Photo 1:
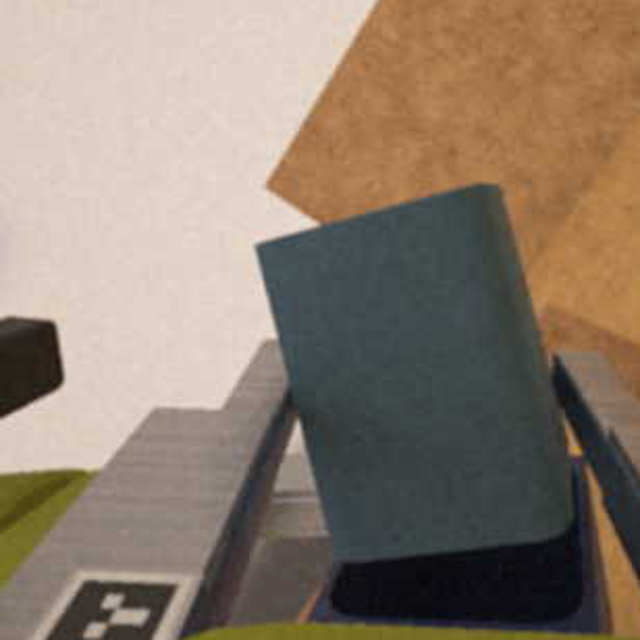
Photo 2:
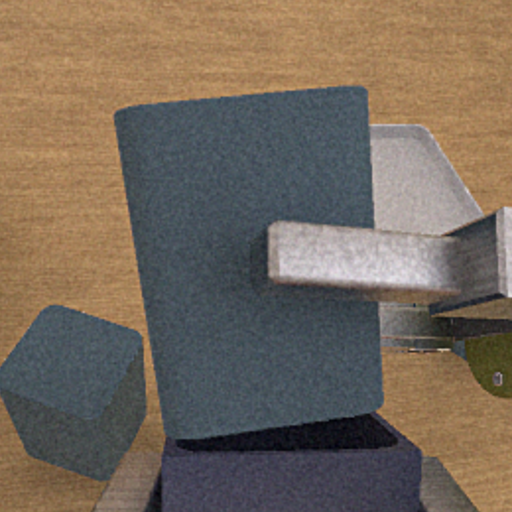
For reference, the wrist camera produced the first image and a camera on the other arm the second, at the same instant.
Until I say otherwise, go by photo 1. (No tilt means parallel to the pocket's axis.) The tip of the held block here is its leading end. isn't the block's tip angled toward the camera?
yes

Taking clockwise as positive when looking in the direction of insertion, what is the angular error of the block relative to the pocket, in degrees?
-2°

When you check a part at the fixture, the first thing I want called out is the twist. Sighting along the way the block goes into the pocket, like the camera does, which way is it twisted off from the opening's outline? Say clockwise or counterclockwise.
counterclockwise

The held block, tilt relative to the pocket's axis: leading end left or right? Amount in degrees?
Right, 3°

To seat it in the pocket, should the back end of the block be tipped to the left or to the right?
right

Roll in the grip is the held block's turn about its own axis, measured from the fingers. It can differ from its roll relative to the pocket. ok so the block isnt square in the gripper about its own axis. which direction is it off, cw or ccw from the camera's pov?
cw

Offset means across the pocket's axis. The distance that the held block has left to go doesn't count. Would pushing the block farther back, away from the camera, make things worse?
Yes

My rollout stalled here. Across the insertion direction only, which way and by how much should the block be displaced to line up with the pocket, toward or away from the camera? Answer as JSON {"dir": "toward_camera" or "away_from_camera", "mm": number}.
{"dir": "toward_camera", "mm": 3.7}
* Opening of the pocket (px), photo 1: (463, 528)
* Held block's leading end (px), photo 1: (461, 489)
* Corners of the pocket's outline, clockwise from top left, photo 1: (387, 467), (576, 460), (585, 625), (318, 616)
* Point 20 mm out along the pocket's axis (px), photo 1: (448, 452)
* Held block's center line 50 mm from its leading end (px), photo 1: (410, 295)
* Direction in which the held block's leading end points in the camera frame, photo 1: [0.25, 0.97, -0.03]
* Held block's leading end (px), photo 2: (264, 392)
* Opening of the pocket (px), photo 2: (277, 419)
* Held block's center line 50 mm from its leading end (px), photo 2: (243, 207)
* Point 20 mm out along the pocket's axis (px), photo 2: (278, 348)
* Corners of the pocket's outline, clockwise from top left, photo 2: (182, 397), (349, 395), (408, 448), (173, 453)
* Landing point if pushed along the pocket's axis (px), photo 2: (263, 418)
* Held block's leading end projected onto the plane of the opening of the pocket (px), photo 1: (467, 517)
